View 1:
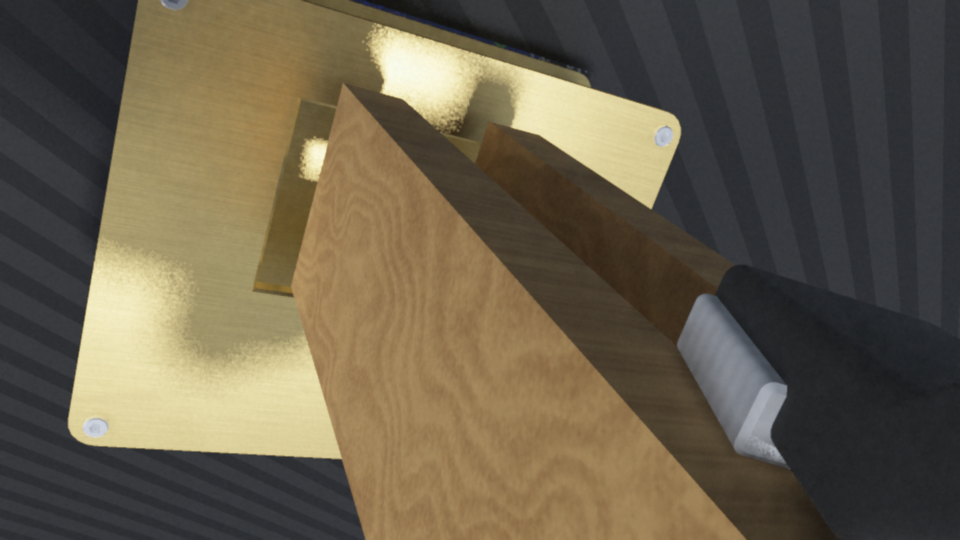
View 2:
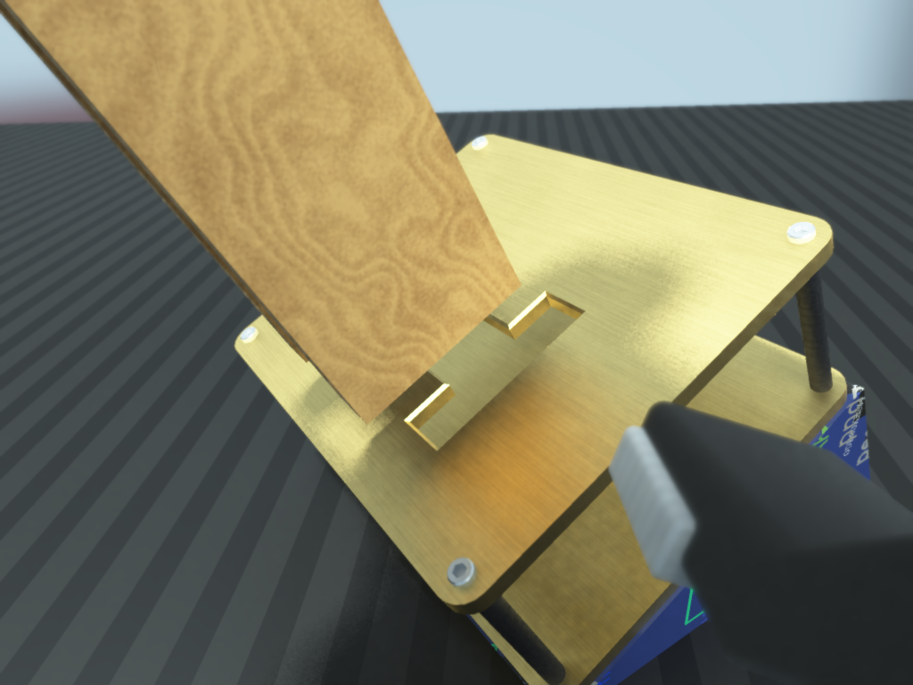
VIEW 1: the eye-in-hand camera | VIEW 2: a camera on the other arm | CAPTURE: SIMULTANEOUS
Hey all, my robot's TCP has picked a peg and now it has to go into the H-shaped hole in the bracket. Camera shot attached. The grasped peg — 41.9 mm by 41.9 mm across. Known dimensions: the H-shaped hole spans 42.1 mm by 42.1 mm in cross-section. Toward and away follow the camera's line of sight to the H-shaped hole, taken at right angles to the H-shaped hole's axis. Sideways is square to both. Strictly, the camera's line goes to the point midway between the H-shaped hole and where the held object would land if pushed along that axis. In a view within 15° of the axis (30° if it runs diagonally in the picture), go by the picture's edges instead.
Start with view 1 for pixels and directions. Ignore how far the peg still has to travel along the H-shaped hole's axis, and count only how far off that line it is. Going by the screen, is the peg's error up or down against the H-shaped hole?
The error is up on the screen.
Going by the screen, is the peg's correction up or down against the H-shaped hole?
The correction is down on the screen.
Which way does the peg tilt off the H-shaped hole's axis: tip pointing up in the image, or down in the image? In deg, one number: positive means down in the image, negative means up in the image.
0.0
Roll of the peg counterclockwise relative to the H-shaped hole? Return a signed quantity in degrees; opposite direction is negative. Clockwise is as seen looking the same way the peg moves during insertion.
0.1
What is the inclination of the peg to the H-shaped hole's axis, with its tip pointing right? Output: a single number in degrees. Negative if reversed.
0.0
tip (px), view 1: (416, 209)
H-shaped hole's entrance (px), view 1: (374, 217)
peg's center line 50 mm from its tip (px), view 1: (505, 325)
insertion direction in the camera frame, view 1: [-0.33, -0.41, 0.85]
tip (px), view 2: (395, 316)
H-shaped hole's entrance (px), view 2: (456, 339)
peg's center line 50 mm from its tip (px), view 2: (261, 121)
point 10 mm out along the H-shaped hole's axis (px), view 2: (437, 310)
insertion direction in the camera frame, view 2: [0.41, 0.65, 0.63]
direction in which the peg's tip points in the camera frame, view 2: [0.41, 0.65, 0.63]
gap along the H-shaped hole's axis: 13.3 mm
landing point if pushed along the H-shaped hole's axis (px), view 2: (422, 355)
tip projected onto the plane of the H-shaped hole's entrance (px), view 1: (400, 188)
